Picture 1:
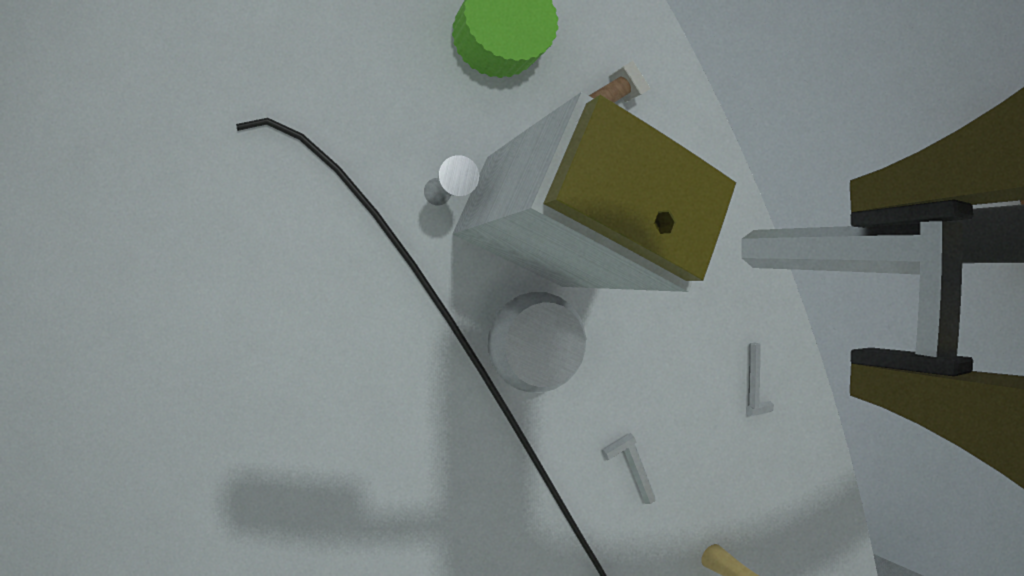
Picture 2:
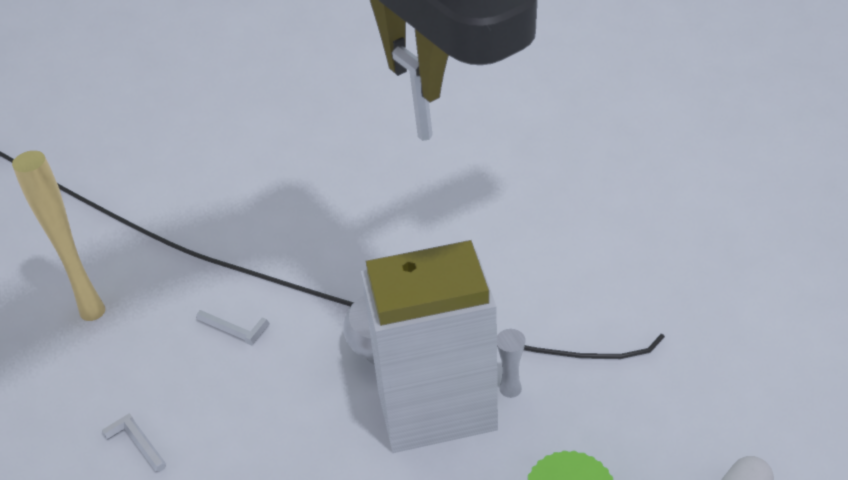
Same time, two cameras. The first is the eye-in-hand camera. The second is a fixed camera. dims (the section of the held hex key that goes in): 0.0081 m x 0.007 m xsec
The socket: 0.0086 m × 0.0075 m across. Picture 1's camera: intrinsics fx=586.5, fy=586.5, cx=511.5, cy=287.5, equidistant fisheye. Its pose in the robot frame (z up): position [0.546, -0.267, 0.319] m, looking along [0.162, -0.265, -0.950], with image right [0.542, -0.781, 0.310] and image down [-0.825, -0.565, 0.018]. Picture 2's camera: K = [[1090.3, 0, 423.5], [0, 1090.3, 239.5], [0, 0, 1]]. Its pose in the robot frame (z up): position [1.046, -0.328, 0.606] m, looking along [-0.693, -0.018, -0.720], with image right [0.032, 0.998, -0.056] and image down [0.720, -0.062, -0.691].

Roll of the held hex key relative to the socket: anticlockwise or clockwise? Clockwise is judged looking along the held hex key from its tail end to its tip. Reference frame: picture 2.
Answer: Anticlockwise

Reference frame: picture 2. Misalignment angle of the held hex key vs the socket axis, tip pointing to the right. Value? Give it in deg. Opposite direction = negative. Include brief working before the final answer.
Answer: Tip at [425, 136]
50 mm back along its center line: [416, 60]
If it were straight, that would be at [419, 61]
The difference has a component of 3.7 px to the left
At about 1.98 px/mm, that's 3.7 / 1.98 = 1.9 mm
Its tail end leans asin(1.9 / 50) = 2° that way, so its tip points to the right
=> 2

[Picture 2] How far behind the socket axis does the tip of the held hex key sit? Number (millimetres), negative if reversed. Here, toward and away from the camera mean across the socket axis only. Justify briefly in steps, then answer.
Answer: Picture 2: tip at [425, 136], socket at [409, 266]
Picture 1: tip at [751, 248], socket at [665, 222]
Let g be the gap along the axis, d the offset away from picture 2's camera, and s the offset to the right in picture 2
s ≈ 14.9 mm
In picture 2 it looks 68.6 mm out along the axis: 0.68 g + 0.74 d - 0.01 s = 68.6
In picture 1 it looks 17.9 mm out along the axis: 0.55 g - 0.57 d - 0.61 s = 17.9
Solving: g = 74.5 mm, d = 24.5 mm
=> 24.5
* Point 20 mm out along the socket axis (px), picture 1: [699, 217]
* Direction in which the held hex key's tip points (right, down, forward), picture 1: [-0.33, -0.05, 0.94]
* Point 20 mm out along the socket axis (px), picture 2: [406, 242]
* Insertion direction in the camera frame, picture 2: [0.06, 0.69, 0.72]
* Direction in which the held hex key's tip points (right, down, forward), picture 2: [0.09, 0.70, 0.71]
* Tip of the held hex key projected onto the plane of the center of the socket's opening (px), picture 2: [432, 233]
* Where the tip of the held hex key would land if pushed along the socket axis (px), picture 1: [598, 258]
